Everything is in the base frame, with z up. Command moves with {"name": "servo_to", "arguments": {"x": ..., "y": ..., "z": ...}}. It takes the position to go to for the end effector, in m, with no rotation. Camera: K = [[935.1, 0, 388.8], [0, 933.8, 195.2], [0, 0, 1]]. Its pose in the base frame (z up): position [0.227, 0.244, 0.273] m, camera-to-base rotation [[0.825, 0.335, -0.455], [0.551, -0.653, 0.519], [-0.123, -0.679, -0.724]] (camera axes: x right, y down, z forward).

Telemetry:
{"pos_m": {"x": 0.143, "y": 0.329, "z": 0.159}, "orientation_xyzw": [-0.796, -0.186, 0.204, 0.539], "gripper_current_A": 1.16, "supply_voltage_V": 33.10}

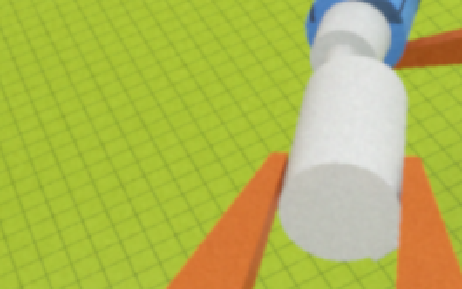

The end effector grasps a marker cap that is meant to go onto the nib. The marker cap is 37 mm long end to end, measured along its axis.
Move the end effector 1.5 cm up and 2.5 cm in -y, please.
{"name": "servo_to", "arguments": {"x": 0.143, "y": 0.304, "z": 0.174}}

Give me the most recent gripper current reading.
1.16 A

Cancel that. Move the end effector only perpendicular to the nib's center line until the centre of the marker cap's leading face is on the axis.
{"name": "servo_to", "arguments": {"x": 0.139, "y": 0.328, "z": 0.162}}
